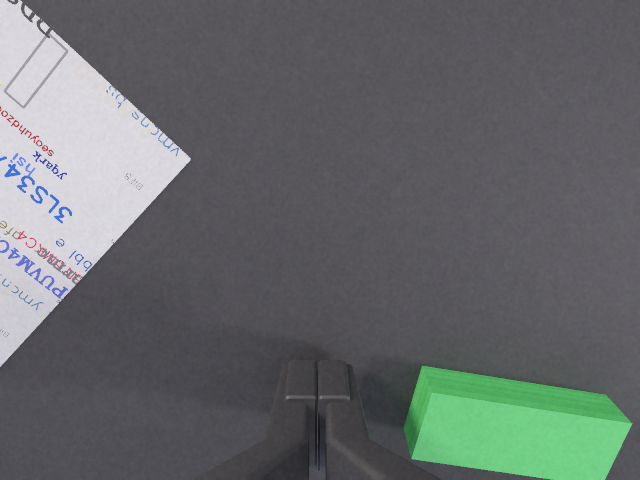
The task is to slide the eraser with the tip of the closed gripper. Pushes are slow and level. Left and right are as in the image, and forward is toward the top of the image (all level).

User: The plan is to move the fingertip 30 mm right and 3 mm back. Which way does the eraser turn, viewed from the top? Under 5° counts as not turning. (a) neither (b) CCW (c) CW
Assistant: a

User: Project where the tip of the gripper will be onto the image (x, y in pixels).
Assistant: (428, 404)

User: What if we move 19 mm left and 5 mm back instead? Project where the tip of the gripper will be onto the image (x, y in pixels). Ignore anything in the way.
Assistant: (247, 410)
